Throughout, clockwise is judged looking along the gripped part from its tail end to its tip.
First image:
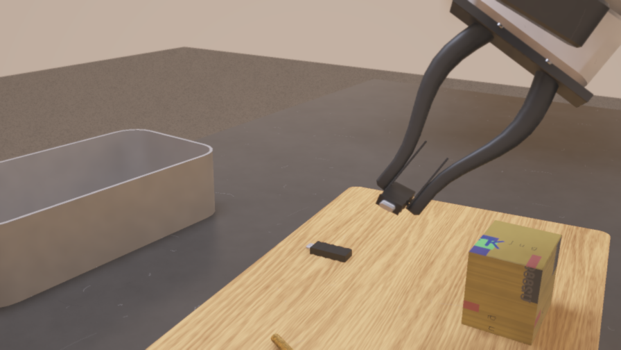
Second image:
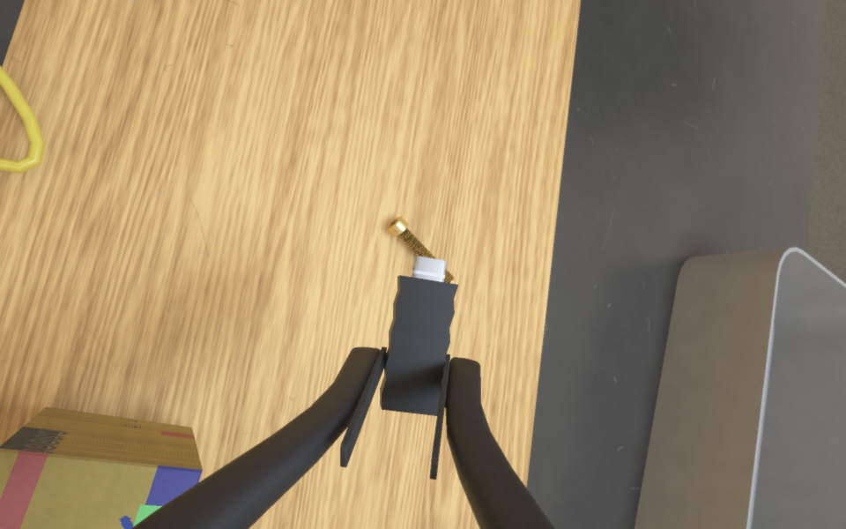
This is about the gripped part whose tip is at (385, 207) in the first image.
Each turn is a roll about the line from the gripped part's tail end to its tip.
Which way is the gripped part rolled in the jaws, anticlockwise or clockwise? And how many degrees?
Clockwise, 14 deg
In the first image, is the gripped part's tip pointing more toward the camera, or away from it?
Toward
